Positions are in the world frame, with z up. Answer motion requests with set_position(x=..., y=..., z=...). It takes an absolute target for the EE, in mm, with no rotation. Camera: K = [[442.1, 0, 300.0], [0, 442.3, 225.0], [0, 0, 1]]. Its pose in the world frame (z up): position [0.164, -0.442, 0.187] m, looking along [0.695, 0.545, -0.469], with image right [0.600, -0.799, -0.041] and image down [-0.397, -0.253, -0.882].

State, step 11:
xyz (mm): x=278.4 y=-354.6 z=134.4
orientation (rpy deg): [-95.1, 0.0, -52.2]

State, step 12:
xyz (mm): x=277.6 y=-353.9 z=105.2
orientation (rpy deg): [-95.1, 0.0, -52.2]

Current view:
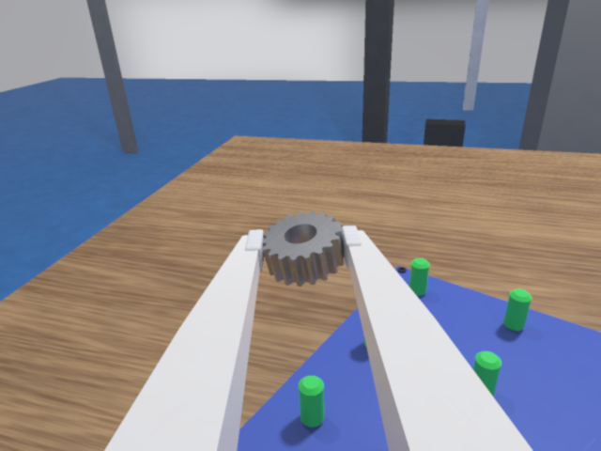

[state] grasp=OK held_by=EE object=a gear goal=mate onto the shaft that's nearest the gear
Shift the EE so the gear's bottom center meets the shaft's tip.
set_position(x=278.1, y=-353.3, z=41.1)

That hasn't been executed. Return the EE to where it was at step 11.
set_position(x=278.4, y=-354.6, z=134.4)

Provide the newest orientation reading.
[-95.1, 0.0, -52.2]
